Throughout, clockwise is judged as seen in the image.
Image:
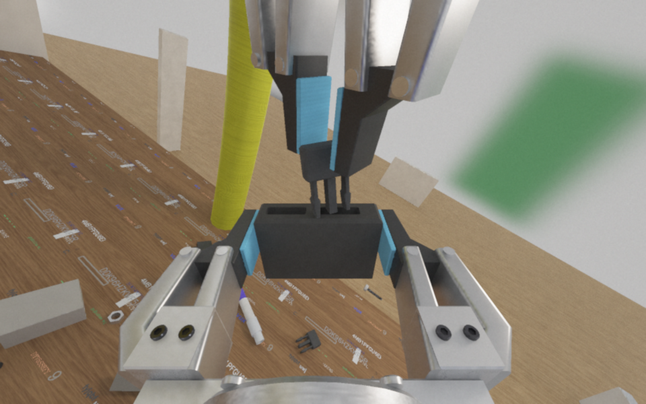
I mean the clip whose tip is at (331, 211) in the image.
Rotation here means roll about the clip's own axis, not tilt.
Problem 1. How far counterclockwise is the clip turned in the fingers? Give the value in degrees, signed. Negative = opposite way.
-28

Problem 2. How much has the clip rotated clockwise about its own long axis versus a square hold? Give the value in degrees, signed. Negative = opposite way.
28
